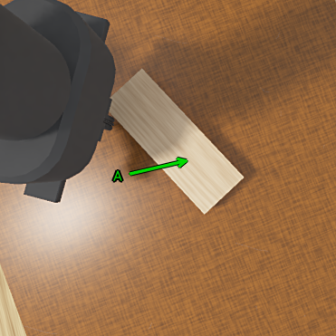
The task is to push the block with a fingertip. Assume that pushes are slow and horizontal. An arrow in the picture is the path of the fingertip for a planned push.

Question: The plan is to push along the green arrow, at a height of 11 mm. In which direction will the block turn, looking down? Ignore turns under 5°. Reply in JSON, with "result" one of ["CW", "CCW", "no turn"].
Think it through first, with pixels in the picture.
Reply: The push goes from [130, 173] to [185, 160].
In the picture, it goes mostly right.
The center of mass is at [175, 142].
The push's line passes below the center of mass.
Pushing right, below the center of mass, turns it counterclockwise.
Answer: {"result": "CCW"}
